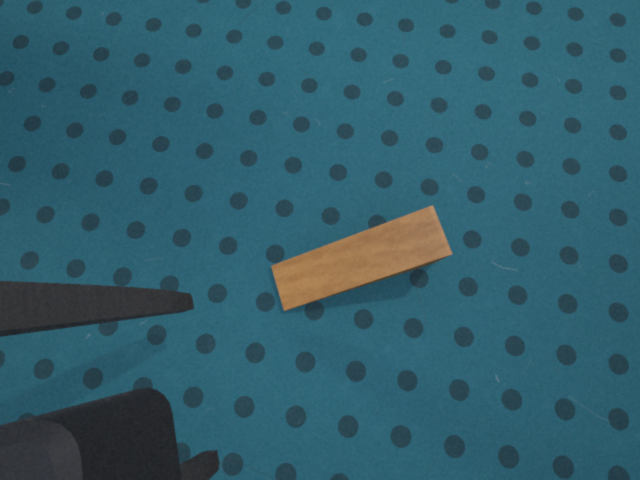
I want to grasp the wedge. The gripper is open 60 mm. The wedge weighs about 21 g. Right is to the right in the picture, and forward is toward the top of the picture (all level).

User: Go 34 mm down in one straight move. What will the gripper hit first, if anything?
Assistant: The table
